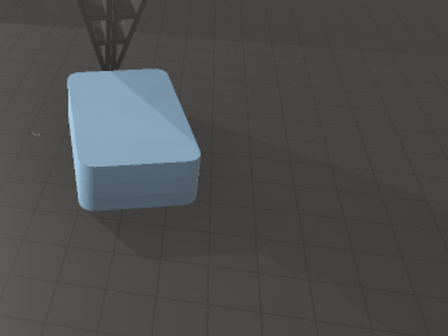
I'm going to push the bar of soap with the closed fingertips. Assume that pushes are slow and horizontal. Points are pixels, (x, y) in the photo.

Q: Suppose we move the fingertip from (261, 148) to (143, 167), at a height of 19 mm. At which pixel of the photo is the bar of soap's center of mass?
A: (126, 132)

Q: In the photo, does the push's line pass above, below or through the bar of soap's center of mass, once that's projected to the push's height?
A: Below it

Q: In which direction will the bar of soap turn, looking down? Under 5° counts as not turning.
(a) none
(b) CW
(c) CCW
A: b
